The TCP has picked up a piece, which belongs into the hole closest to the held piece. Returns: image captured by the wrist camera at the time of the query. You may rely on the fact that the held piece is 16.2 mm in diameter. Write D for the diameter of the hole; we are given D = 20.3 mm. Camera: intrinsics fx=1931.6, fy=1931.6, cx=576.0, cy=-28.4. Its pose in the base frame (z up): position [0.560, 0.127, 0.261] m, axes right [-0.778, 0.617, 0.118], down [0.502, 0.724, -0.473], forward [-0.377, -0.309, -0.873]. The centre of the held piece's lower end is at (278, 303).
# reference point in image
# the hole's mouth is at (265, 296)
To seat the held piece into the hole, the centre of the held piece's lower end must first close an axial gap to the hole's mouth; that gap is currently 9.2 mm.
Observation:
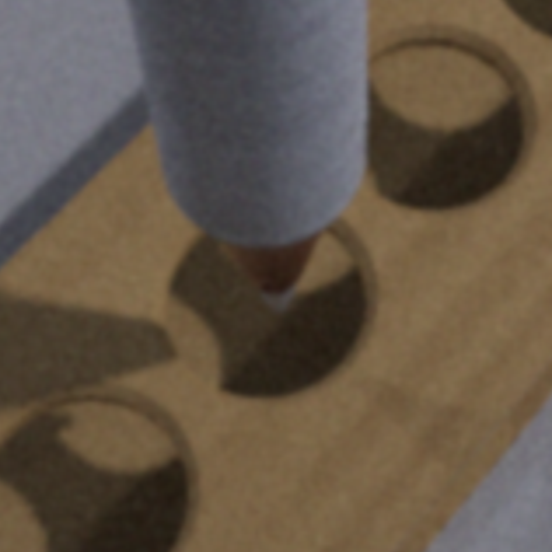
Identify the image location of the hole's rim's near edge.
(271, 395)
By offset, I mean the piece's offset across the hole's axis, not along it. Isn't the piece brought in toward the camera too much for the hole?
Yes
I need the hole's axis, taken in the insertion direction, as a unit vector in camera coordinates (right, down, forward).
[-0.12, 0.47, 0.87]
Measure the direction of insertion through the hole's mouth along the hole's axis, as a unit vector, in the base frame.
[0.00, 0.00, -1.00]
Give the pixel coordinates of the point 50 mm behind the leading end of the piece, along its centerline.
(255, 62)
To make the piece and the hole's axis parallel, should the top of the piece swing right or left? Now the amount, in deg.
right, 1 deg
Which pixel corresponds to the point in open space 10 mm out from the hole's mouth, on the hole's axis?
(263, 262)
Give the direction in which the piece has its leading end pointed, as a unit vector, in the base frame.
[0.00, 0.03, -1.00]
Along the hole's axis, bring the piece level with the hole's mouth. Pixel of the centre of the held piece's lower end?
(280, 333)
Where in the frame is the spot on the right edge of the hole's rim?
(366, 287)
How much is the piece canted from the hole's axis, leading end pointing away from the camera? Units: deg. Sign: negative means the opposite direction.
-2
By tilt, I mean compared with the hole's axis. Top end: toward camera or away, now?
away
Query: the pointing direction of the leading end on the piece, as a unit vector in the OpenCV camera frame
[-0.10, 0.50, 0.86]
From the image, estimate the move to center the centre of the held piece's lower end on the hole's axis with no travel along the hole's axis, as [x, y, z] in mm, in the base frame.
[-1.0, -4.0, 0.0]
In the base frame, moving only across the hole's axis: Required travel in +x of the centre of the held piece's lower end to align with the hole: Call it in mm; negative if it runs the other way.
-1.0
